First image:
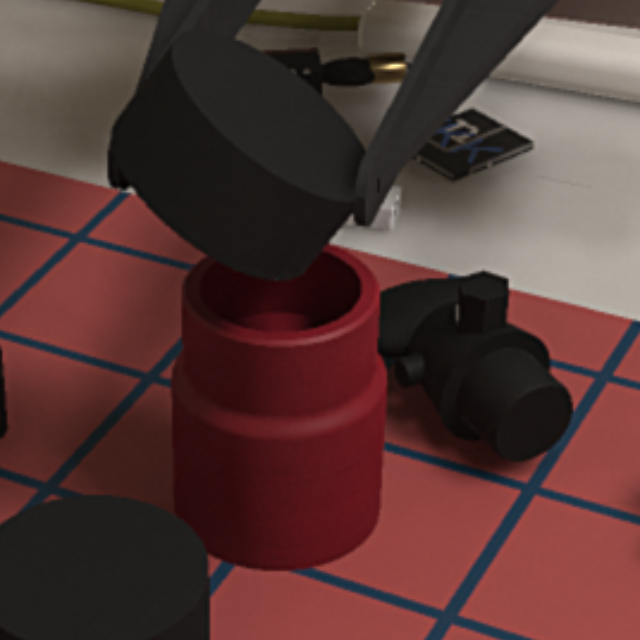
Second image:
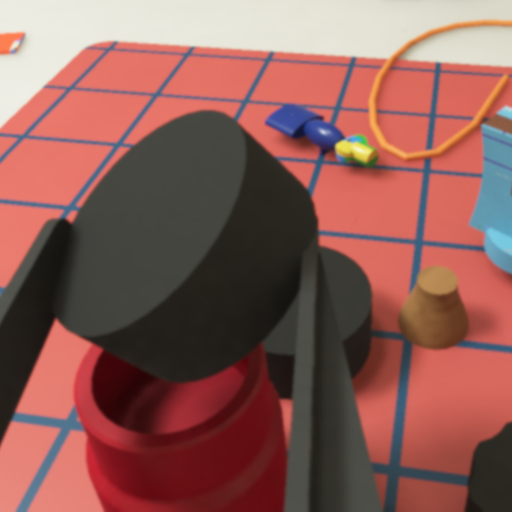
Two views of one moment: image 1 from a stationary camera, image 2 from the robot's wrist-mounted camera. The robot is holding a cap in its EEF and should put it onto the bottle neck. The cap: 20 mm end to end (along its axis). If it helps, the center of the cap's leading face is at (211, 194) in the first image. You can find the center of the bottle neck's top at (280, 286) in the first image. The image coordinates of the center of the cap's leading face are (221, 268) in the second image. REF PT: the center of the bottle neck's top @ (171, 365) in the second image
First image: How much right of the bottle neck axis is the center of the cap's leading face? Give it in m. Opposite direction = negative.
-0.013
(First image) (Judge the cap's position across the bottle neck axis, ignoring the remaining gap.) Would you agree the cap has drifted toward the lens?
Yes
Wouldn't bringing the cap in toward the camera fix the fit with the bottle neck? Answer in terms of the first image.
No
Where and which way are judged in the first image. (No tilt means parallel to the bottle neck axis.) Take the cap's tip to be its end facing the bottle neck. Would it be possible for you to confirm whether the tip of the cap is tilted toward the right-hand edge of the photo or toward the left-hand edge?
It is tilted toward the left-hand edge.
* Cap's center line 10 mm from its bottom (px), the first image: (243, 154)
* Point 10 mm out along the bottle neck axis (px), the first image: (281, 241)
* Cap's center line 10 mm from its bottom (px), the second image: (184, 242)
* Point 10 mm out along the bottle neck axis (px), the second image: (162, 331)
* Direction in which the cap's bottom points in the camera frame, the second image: [0.55, 0.54, 0.64]
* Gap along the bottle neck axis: 0.021 m
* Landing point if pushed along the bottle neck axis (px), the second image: (233, 344)
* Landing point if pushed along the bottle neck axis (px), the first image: (212, 292)
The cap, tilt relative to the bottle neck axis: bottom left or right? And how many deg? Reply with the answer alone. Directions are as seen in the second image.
35° right
